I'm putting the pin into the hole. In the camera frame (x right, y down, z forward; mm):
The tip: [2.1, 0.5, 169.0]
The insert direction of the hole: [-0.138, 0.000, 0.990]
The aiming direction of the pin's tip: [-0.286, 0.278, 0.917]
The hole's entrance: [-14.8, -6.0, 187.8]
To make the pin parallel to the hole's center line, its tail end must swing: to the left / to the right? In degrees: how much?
Left, 9°
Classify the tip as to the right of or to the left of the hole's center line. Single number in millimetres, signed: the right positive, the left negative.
14.1
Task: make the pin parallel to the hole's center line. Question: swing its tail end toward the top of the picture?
No
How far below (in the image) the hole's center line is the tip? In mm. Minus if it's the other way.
6.5
